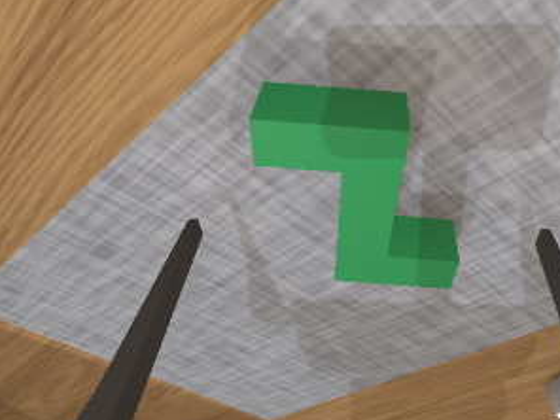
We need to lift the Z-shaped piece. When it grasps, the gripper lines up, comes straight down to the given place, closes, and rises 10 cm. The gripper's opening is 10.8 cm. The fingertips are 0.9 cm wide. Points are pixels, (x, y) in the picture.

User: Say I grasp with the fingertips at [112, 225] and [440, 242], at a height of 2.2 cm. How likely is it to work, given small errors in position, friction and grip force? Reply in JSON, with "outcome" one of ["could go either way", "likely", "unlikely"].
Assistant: {"outcome": "unlikely"}
